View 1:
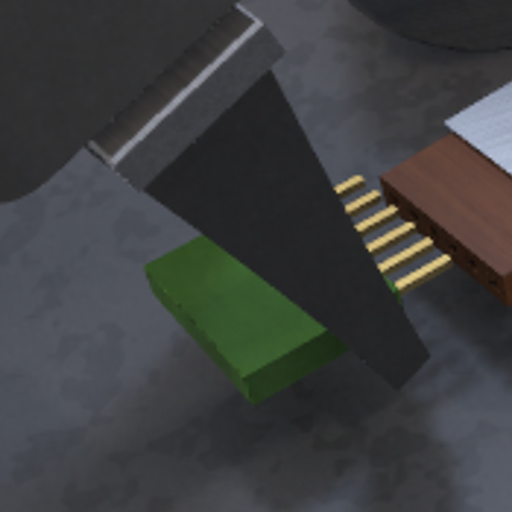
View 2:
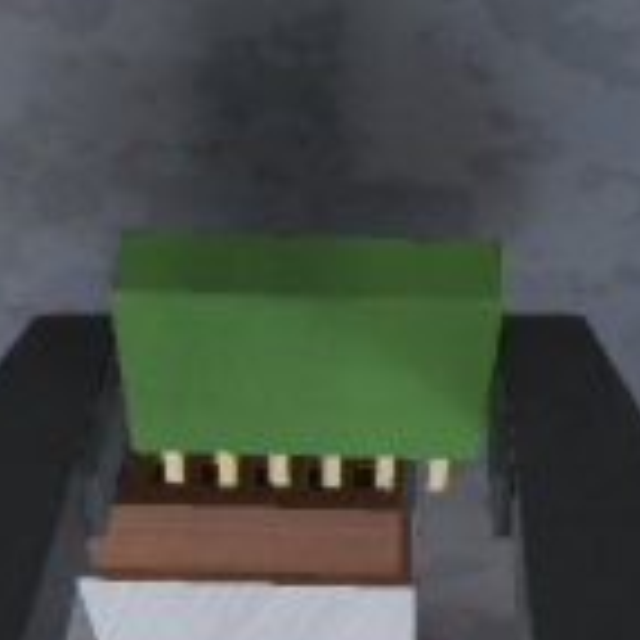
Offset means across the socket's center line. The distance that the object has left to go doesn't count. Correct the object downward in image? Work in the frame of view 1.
Yes

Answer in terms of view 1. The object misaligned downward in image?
No

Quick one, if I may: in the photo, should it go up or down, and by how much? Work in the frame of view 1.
Down, 6 mm

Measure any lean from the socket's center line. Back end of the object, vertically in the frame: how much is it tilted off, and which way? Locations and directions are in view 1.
3°, up

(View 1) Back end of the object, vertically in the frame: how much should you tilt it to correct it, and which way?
3°, down

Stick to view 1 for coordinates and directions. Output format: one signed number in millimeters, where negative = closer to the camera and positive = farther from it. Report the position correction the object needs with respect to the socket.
-4

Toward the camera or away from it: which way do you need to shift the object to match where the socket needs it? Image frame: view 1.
Toward
